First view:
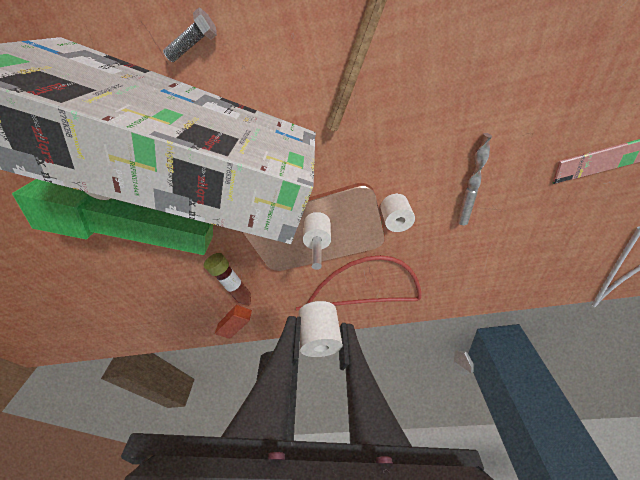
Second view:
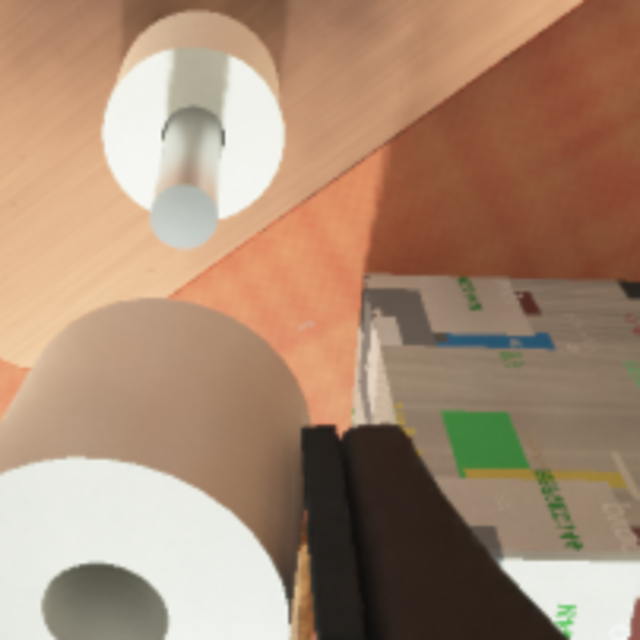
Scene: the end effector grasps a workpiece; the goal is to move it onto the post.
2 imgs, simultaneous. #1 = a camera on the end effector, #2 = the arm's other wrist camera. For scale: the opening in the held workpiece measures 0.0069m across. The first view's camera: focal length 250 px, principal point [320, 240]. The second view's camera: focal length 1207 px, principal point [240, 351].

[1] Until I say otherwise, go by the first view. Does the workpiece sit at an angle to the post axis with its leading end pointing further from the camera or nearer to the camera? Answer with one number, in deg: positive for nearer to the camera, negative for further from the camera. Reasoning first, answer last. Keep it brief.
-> If it were straight, the workpiece would be seen about 58° from end-on
It's seen about 60° from end-on
Its back end leans 60 - 58 = 2° further from the camera, so its leading end points nearer to the camera
Answer: 2
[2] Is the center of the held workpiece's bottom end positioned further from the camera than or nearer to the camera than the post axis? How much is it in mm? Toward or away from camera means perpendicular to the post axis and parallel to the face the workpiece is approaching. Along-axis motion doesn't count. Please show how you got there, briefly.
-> The first view: leading end at [317, 311], post at [316, 266]
The second view: leading end at [166, 428], post at [183, 217]
Let g be the gap along the axis, d the offset away from the first view's camera, and s the offset to the right in the first view
s ≈ 0.6 mm
In the first view it looks 23.2 mm out along the axis: 0.75 g + 0.66 d = 23.2
In the second view it looks 14.2 mm out along the axis: 0.35 g - 0.85 d + 0.4 s = 14.2
Solving: g = 33.3 mm, d = -2.7 mm
Answer: nearer, 2.7 mm
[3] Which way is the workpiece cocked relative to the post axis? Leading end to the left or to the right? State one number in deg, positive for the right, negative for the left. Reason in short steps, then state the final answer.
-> Leading end at [317, 311]
10 mm back along its center line: [319, 329]
If it were straight, that would be at [317, 329]
The difference has a component of 2.3 px to the right
At about 2.04 px/mm, that's 2.3 / 2.04 = 1.1 mm
Its back end leans asin(1.1 / 10) = 6° that way, so its leading end points to the left
Answer: -6
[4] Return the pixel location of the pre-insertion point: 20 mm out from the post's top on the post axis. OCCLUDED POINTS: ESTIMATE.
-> [316, 293]
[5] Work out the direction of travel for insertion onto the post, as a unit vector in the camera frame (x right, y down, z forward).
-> [0.00, -0.68, 0.74]
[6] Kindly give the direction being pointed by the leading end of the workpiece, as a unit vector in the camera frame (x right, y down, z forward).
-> [-0.11, -0.69, 0.71]
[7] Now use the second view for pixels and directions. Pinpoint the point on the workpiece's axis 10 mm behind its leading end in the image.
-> [138, 514]
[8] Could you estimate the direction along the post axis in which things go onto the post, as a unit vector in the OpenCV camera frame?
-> [0.00, -0.45, 0.89]
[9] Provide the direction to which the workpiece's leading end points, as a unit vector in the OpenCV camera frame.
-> [0.11, -0.46, 0.88]
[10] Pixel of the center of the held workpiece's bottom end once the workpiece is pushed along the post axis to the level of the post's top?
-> [186, 244]
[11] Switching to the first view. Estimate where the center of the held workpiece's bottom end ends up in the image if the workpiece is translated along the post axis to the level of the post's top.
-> [317, 263]
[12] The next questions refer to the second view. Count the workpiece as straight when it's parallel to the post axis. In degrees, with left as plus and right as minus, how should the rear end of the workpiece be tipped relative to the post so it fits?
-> -6°
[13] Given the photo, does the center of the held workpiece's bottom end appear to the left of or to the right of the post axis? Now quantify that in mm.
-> right, 0.5 mm
